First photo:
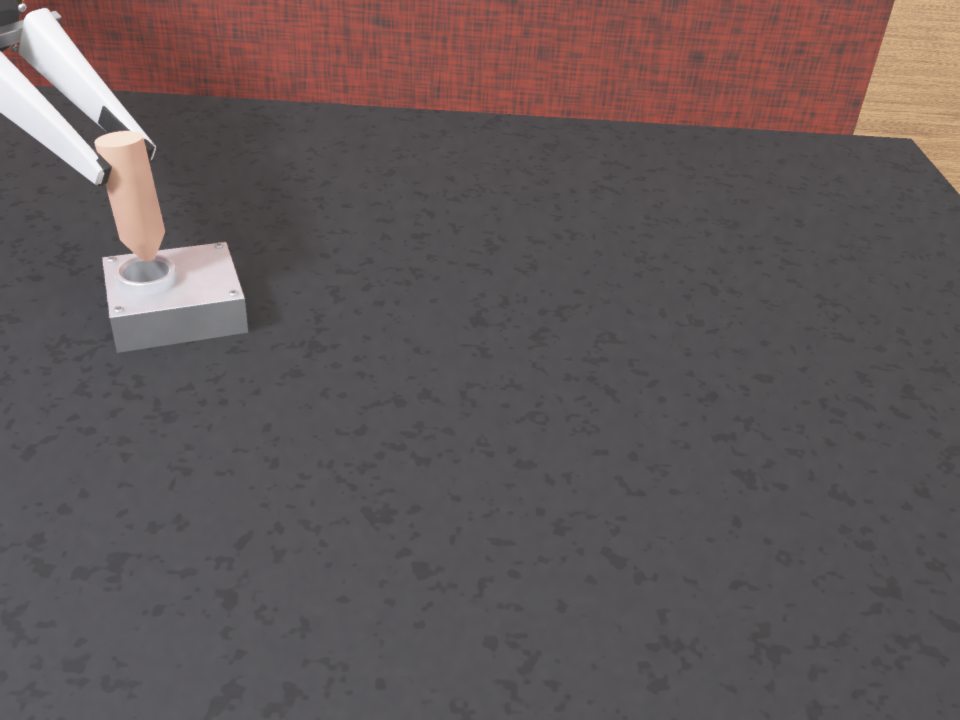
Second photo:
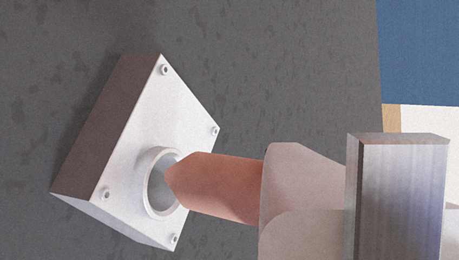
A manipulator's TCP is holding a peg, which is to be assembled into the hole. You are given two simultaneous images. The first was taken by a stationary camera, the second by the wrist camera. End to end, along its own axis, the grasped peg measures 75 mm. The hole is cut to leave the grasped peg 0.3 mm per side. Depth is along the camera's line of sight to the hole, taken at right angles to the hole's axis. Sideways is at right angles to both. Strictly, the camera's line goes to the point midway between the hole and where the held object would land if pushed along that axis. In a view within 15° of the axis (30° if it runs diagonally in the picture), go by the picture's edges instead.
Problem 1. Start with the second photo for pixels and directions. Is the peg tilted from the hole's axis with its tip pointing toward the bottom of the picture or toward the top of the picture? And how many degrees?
up, 1.6°
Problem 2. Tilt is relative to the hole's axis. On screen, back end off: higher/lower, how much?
Lower, 1.6°
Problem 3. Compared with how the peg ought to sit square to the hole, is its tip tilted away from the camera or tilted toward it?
Away from the camera
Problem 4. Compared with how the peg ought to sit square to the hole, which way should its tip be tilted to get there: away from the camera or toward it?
Toward it
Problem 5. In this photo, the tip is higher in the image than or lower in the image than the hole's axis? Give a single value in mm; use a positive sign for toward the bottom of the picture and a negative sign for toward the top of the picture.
-4.3
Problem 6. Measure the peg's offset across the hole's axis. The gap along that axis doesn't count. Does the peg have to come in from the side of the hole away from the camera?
No
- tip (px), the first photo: (148, 258)
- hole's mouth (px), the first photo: (145, 268)
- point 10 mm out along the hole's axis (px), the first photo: (143, 254)
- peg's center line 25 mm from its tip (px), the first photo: (138, 220)
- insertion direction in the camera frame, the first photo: [-0.06, 0.80, 0.60]
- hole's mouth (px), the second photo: (168, 184)
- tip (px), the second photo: (170, 175)
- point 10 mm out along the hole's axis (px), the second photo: (185, 187)
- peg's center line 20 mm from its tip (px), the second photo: (203, 181)
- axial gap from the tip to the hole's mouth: 3.5 mm
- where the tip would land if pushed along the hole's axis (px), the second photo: (164, 174)
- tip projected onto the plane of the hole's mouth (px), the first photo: (149, 263)
